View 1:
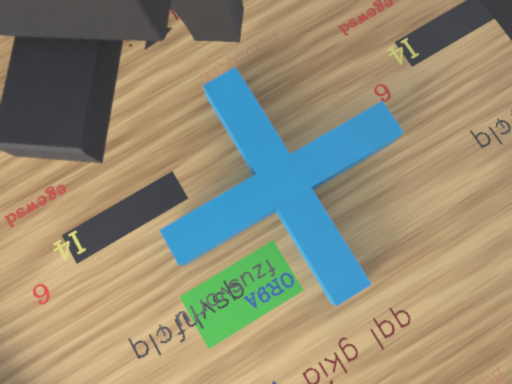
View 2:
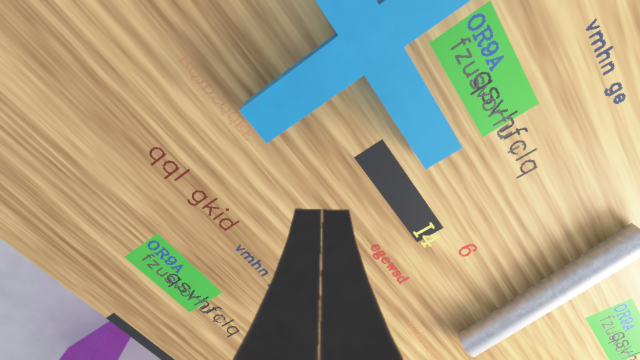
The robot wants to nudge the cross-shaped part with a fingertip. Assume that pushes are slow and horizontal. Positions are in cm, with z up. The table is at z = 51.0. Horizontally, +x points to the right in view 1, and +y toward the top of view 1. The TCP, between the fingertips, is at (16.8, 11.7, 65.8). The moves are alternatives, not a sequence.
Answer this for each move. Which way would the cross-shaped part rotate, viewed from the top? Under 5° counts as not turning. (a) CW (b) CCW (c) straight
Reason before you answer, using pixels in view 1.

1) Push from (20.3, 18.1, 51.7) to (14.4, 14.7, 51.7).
Center of mass: (282, 183)
Path: (293, 52) to (204, 101)
Looking along the push, its line passes 7.4 cm right of the center of mass.
Pushing on the right turns it counterclockwise.
Answer: b

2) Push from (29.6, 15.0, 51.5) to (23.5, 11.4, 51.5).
Center of mass: (282, 183)
Path: (435, 96) to (344, 150)
Looking along the push, its line passes 0.1 cm left of the center of mass.
That leaves almost no lever to turn it.
Answer: c

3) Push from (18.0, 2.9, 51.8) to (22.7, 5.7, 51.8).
Center of mass: (282, 183)
Path: (258, 284) to (336, 237)
Looking along the push, its line passes 4.5 cm right of the center of mass.
Pushing on the right turns it counterclockwise.
Answer: b

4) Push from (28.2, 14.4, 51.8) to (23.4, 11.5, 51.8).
Center of mass: (282, 183)
Path: (416, 104) to (343, 147)
Looking along the push, its line passes 0.1 cm right of the center of mass.
That leaves almost no lever to turn it.
Answer: c

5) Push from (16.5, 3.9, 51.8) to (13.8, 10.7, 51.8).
Center of mass: (282, 183)
Path: (234, 268) to (193, 159)
Looking along the push, its line passes 4.7 cm left of the center of mass.
Pushing on the left turns it clockwise.
Answer: a
